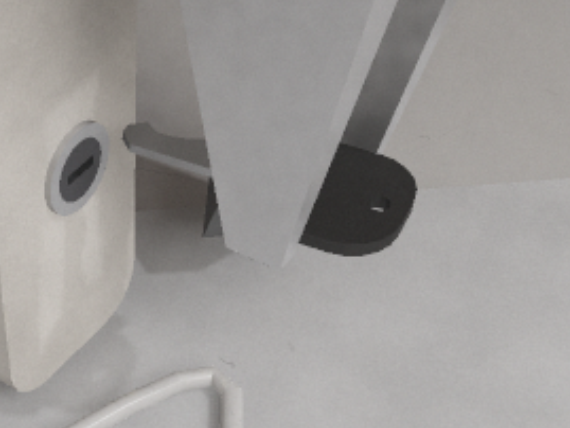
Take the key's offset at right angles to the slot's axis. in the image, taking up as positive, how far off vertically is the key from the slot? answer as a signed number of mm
+10.3 mm
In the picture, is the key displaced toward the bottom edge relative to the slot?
No
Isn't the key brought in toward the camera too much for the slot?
Yes
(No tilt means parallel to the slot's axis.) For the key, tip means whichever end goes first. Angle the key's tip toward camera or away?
away
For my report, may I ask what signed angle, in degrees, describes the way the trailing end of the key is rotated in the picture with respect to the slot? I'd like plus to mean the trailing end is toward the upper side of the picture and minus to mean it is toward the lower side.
+6.0°
